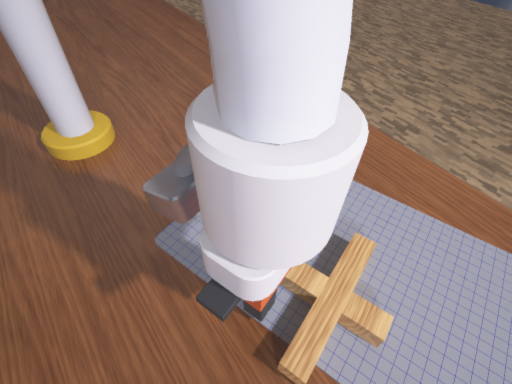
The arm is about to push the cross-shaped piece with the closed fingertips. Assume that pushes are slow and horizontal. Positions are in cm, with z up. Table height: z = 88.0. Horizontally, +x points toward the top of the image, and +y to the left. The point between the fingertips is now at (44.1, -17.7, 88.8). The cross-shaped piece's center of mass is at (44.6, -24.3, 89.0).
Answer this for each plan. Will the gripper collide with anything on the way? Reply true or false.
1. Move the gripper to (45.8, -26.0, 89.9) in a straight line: true
